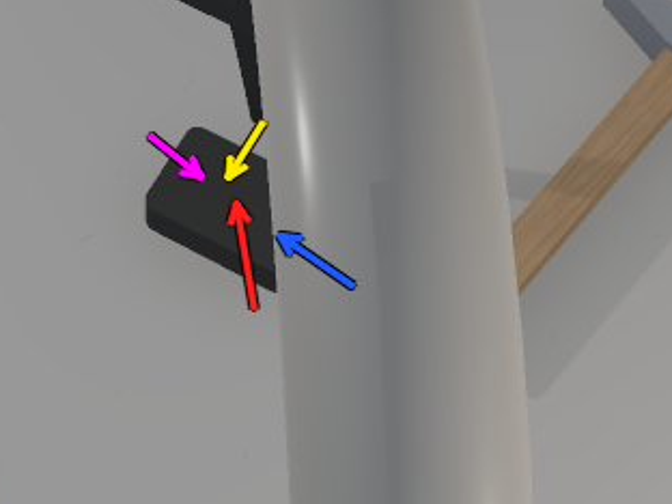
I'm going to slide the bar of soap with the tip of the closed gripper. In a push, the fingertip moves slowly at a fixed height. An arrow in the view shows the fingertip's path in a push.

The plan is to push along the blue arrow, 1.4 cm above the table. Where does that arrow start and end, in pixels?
From (352, 285) to (280, 236)

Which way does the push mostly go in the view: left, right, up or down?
left

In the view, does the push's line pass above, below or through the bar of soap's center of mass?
Through it

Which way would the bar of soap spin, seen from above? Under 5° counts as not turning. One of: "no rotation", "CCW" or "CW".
no rotation
